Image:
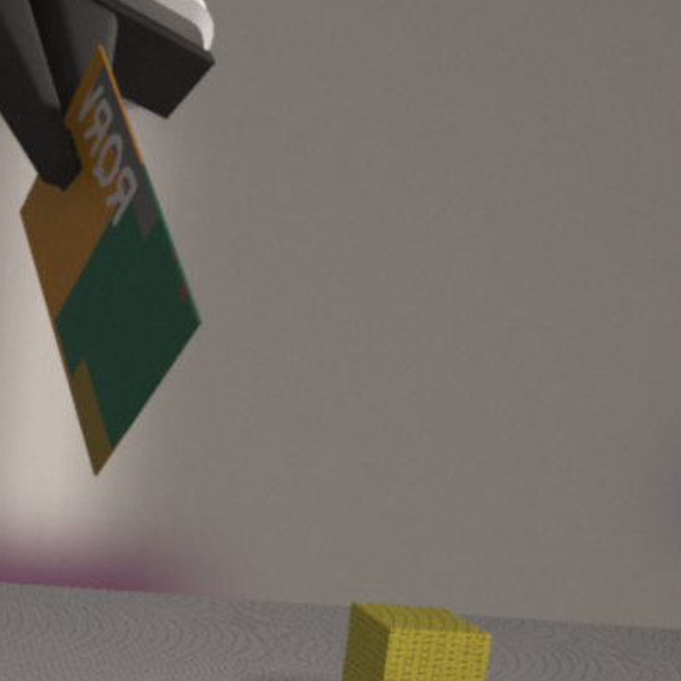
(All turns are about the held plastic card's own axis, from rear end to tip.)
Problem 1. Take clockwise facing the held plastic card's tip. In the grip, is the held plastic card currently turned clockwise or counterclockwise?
counterclockwise
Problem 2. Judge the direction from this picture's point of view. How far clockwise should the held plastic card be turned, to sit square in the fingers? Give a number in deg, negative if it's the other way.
+14.5
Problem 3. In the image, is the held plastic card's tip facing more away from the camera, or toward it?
toward
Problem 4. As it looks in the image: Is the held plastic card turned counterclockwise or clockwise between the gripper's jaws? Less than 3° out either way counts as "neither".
counterclockwise
